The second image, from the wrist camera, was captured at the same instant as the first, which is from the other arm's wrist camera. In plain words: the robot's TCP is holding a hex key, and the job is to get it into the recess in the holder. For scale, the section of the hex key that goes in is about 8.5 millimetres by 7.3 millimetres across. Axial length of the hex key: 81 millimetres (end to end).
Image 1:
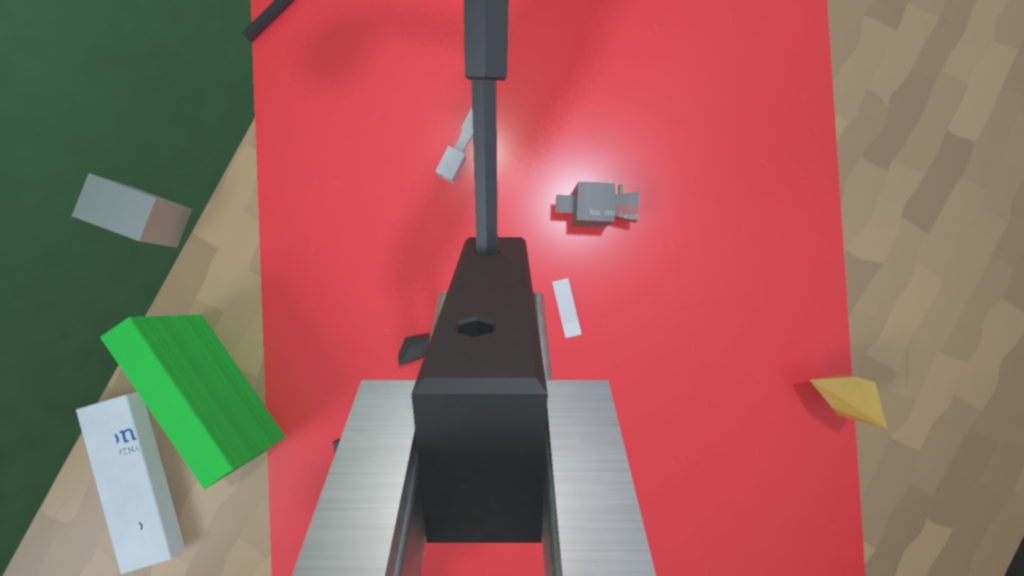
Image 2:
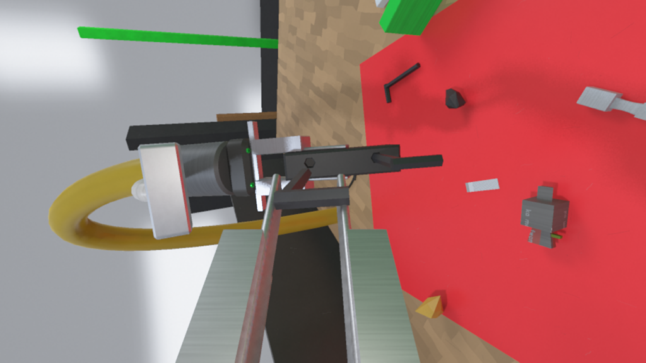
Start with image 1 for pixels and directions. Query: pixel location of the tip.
(486, 80)
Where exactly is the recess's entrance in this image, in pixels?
(475, 326)
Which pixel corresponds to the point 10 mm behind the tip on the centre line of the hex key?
(486, 13)
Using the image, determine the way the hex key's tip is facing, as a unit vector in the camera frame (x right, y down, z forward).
[-0.03, 0.90, 0.44]
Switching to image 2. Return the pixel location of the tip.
(305, 173)
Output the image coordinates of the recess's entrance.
(309, 163)
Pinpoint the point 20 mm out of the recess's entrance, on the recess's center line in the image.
(308, 164)
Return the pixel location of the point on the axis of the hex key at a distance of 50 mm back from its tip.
(295, 187)
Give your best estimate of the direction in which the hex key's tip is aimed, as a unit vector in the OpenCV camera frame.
[0.06, -0.19, 0.98]
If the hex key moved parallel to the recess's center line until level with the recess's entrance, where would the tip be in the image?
(308, 167)
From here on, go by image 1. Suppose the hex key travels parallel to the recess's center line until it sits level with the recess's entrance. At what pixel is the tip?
(490, 328)
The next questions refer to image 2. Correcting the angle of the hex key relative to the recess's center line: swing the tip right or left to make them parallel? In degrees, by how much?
left, 4 degrees
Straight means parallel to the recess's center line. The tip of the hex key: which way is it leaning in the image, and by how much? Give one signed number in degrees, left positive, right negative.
-4°
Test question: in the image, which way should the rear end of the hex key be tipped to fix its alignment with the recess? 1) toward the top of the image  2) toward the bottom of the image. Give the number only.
1
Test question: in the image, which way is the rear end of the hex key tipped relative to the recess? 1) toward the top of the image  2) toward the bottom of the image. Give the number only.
2
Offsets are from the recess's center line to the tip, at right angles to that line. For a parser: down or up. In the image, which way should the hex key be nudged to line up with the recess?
up
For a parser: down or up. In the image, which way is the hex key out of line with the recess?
down
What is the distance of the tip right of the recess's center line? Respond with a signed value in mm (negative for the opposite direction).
-0.9
